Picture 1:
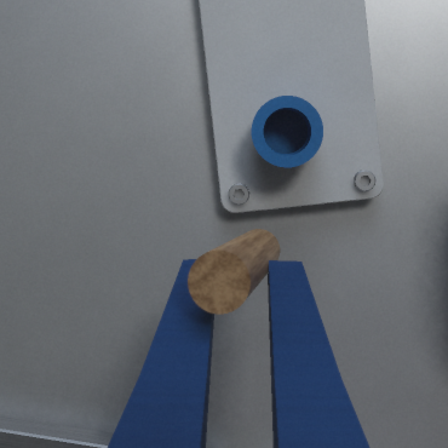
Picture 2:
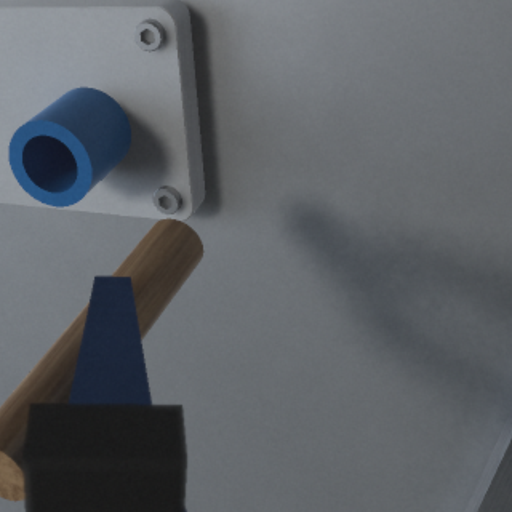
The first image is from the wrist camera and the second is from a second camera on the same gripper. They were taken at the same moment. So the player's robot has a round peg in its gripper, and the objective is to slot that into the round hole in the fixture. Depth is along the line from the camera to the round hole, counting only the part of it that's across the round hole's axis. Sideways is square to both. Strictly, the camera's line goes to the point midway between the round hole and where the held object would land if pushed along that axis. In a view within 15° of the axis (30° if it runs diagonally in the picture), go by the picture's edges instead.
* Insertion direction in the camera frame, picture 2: [0.42, -0.43, 0.80]
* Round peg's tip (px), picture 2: (176, 243)
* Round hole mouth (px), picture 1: (287, 131)
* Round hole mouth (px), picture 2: (49, 164)
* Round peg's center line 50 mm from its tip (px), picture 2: (25, 434)
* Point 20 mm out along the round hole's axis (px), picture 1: (289, 131)
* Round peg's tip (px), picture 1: (258, 250)

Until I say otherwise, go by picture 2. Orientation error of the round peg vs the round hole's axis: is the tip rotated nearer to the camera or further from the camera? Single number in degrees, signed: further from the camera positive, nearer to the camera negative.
-7.4

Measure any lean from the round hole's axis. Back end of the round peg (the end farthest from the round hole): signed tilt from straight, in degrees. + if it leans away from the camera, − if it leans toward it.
7.4°
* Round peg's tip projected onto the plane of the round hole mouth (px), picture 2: (190, 225)
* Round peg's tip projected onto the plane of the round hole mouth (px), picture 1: (259, 245)

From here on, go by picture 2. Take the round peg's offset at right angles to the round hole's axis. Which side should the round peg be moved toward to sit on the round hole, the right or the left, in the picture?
left
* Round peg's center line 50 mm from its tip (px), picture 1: (226, 276)
